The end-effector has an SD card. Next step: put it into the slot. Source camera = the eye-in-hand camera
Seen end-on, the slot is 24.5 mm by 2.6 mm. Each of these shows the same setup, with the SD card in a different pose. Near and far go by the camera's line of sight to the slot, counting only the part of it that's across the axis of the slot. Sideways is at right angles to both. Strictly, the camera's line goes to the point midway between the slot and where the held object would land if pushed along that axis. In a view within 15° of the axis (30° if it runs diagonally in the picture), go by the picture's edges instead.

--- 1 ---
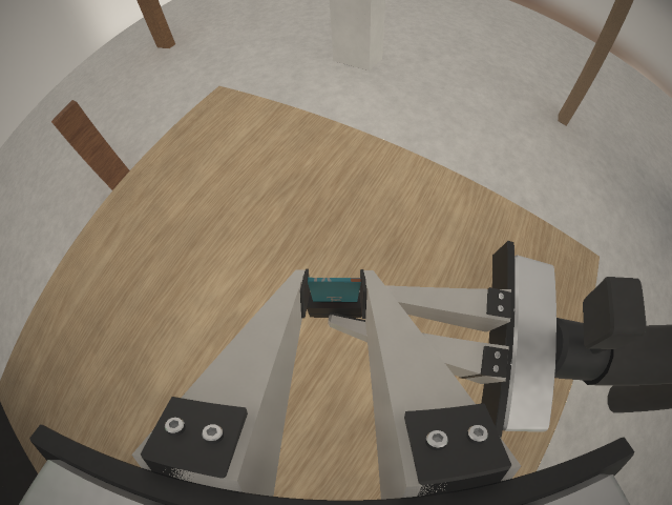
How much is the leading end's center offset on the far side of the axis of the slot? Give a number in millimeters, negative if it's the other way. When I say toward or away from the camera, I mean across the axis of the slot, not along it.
0

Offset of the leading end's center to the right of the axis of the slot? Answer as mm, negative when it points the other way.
0

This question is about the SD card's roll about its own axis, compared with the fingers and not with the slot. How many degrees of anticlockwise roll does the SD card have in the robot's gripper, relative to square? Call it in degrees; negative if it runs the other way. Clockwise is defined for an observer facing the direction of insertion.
0.0

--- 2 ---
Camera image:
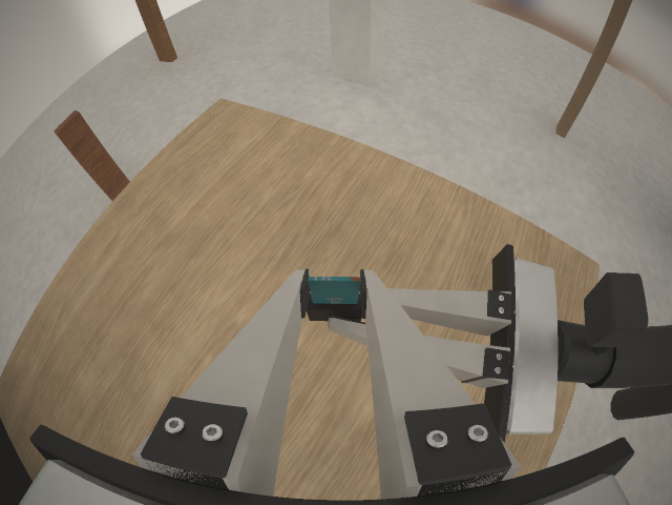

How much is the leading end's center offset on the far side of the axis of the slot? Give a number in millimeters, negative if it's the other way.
0

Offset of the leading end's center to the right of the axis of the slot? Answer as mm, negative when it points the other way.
0

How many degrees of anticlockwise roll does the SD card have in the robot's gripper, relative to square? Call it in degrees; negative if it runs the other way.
0.0

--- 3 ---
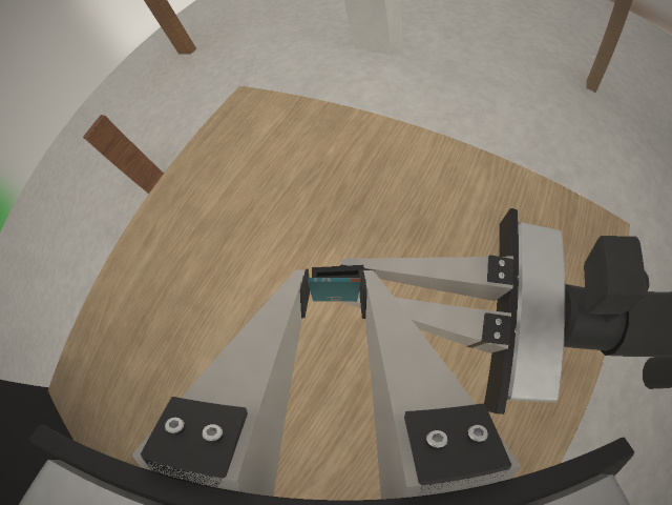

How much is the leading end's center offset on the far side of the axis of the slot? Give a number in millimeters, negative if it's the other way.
-16

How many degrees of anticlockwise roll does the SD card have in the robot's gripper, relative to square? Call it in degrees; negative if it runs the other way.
0.0

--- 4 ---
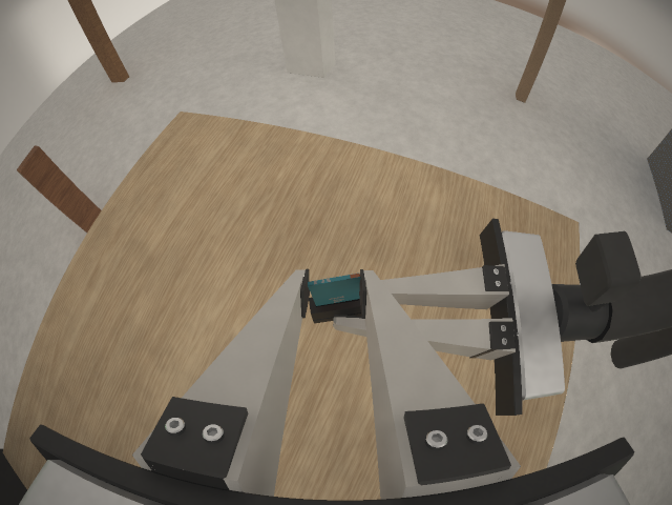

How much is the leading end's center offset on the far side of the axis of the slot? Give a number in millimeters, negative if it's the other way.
0

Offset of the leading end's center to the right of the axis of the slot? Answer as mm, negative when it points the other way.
0

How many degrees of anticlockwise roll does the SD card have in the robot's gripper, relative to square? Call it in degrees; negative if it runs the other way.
9.8

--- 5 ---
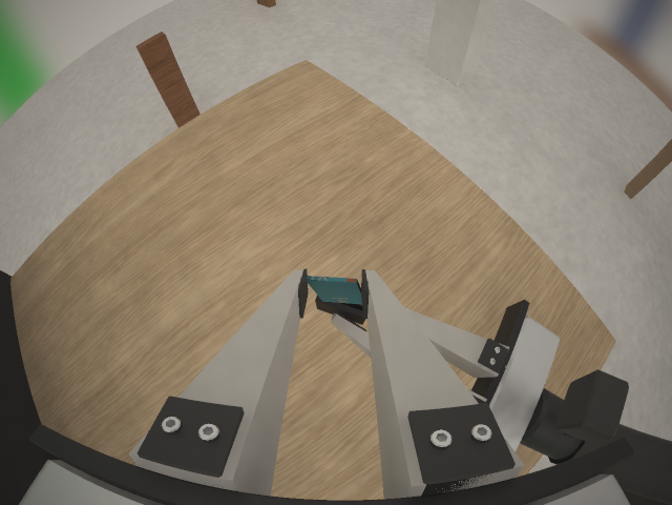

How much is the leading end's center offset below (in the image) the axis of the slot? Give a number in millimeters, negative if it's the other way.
2

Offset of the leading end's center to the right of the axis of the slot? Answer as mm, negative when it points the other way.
0

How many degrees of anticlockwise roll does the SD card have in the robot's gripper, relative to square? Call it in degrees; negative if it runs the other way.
-8.0

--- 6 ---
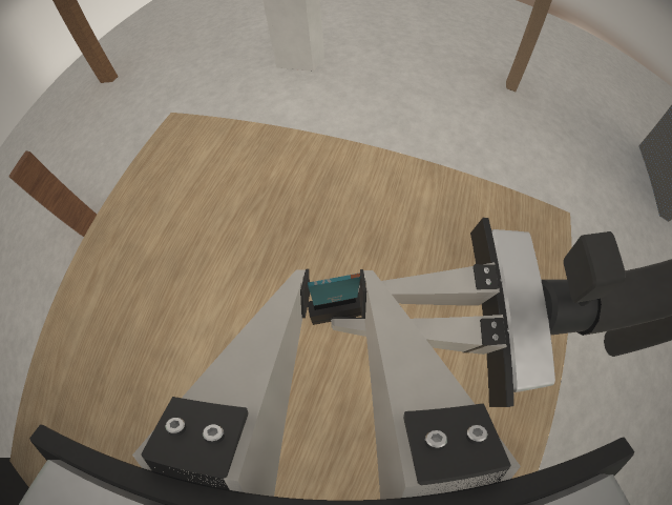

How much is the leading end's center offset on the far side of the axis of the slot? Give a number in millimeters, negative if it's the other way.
0

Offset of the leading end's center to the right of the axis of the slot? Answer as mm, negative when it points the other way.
0

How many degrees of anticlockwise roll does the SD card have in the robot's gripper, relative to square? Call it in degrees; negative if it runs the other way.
11.7

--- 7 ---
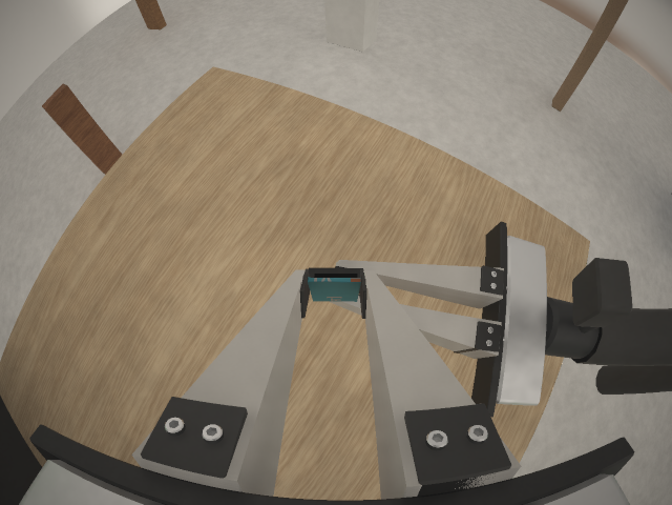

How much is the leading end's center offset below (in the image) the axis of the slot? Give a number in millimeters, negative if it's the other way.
15

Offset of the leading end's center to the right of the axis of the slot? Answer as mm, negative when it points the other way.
0

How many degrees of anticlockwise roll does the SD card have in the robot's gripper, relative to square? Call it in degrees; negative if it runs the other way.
0.0

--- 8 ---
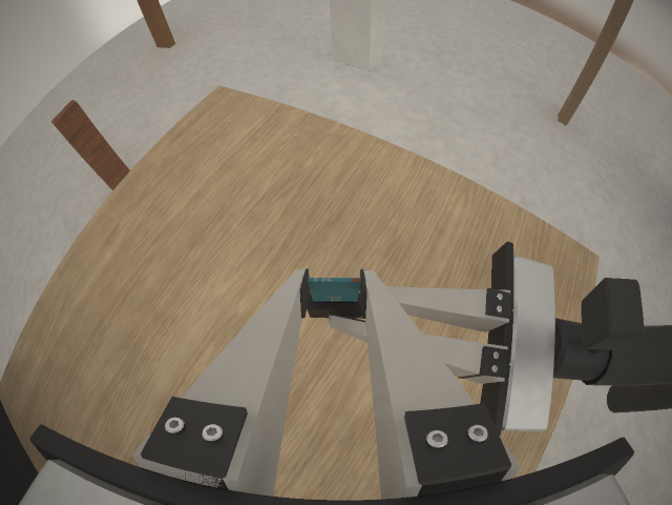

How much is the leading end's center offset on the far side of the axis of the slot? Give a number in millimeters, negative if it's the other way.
0

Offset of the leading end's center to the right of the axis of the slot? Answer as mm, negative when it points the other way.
0

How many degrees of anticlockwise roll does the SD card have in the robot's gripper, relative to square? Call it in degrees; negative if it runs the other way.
0.0
